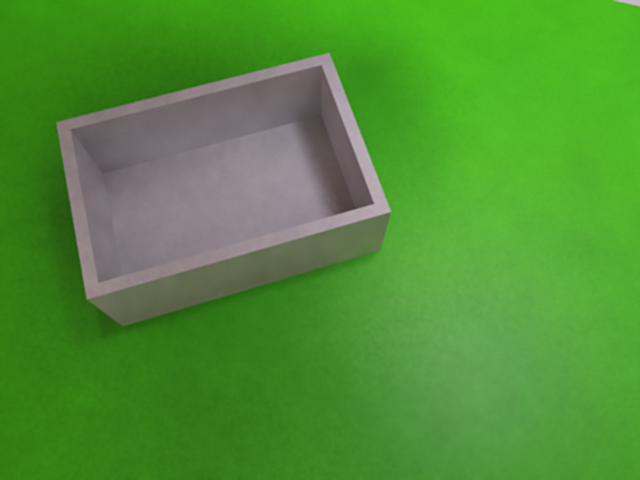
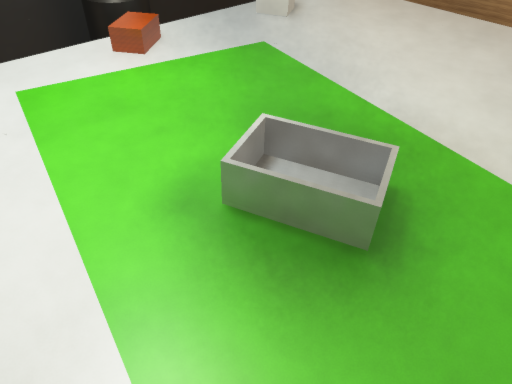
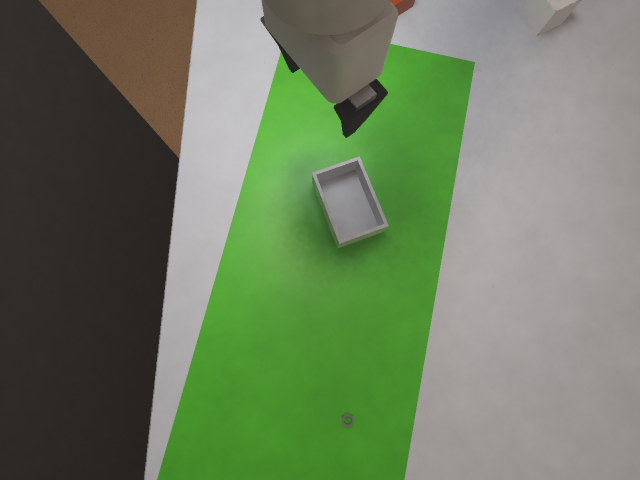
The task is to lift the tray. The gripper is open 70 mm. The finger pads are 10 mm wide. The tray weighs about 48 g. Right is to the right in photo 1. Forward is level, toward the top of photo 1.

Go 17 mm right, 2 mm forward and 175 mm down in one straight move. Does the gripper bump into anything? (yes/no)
yes
